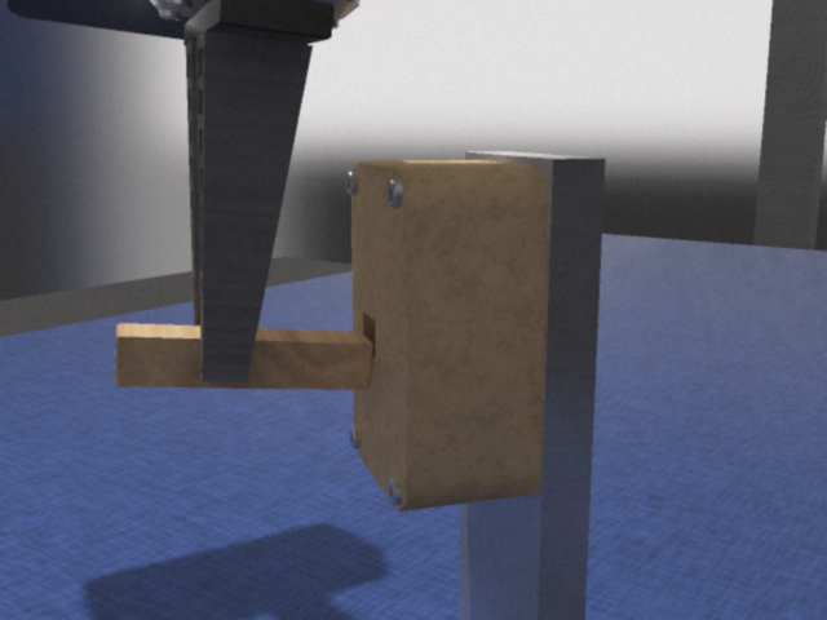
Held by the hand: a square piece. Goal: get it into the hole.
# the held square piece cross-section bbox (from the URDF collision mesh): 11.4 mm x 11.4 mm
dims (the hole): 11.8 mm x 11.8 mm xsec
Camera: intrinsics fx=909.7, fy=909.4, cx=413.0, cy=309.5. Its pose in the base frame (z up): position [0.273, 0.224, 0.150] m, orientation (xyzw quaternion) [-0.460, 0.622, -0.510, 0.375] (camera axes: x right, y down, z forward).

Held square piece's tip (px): [366, 360]
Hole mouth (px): [369, 340]
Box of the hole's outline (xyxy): [362, 311, 375, 369]
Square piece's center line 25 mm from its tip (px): [262, 358]
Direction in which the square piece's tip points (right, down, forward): [0.95, 0.04, 0.31]
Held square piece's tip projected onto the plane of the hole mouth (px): [369, 360]
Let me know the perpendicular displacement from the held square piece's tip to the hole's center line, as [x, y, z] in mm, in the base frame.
[-0.1, 0.0, 5.1]
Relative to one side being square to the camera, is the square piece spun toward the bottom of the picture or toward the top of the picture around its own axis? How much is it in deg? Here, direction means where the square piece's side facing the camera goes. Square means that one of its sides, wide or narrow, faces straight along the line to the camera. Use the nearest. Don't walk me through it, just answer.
16° down
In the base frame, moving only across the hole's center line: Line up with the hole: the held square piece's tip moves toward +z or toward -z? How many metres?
0.0051 m +z
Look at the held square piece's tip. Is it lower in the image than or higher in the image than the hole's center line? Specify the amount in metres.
0.0049 m lower
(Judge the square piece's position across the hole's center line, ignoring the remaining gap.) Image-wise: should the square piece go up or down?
Up
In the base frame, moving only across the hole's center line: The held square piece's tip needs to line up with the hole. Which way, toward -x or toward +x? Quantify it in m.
0.0001 m -x
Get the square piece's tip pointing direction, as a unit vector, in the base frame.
[0.01, -0.99, -0.10]
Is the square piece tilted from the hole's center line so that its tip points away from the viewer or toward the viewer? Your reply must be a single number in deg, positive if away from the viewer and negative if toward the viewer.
+2
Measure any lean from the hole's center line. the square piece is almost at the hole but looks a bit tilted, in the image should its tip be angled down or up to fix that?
its tip should be angled up.
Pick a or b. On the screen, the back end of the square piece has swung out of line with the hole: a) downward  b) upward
b
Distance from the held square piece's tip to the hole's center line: 0.0051 m
